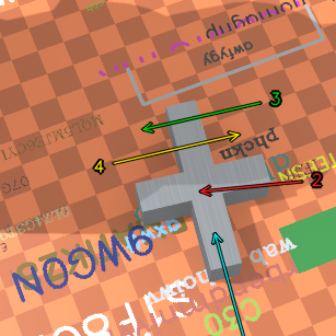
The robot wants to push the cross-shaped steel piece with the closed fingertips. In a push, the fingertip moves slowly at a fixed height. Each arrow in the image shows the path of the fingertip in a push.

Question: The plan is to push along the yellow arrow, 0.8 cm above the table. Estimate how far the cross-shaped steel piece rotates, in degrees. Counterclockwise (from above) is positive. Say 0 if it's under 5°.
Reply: -48

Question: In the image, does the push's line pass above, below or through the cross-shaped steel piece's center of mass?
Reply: Above it

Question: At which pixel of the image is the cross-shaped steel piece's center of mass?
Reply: [202, 190]

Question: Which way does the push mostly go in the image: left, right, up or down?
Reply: right
